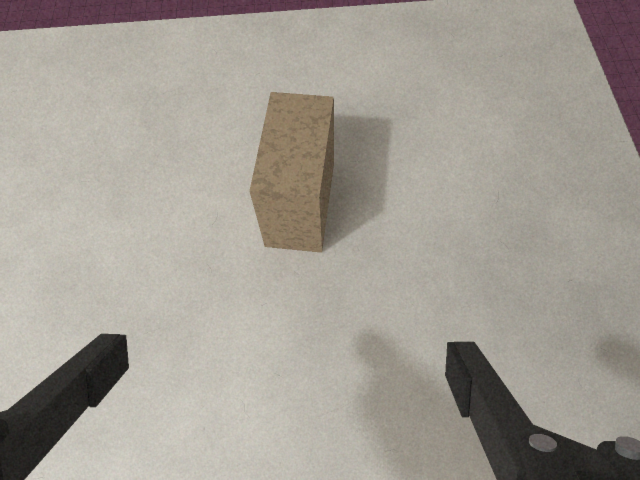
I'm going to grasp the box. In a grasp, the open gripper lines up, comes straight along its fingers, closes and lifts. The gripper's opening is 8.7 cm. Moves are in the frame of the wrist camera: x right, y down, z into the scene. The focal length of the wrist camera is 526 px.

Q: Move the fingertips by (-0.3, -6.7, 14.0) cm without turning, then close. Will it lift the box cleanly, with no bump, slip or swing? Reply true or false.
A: true

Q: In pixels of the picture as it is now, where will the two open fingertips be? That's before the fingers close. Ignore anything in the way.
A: (216, 173) and (377, 175)

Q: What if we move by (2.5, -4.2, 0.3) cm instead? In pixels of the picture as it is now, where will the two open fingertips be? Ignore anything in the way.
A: (219, 199) and (532, 203)

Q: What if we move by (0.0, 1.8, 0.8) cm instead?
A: (138, 406) and (438, 414)

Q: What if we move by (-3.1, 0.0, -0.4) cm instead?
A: (9, 354) and (332, 361)

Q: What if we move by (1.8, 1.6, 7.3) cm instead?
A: (235, 353) and (446, 358)

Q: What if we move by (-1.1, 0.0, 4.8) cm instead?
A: (147, 323) and (385, 328)

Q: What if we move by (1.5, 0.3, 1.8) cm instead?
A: (197, 348) and (480, 354)

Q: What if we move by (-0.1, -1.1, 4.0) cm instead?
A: (167, 296) and (414, 301)
